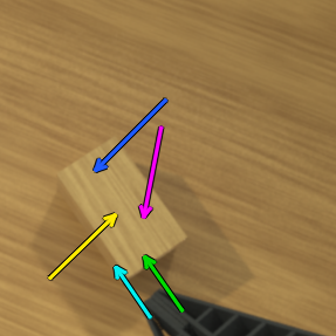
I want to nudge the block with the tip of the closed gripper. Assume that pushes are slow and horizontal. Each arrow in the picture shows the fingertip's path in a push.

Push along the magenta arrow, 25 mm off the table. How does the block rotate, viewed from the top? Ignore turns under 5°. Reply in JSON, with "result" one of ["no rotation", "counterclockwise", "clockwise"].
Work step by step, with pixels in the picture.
The push goes from [161, 127] to [143, 216].
In the picture, it goes mostly down.
The center of mass is at [118, 211].
The push's line passes right of the center of mass.
Pushing down, right of the center of mass, turns it clockwise.
Answer: {"result": "clockwise"}
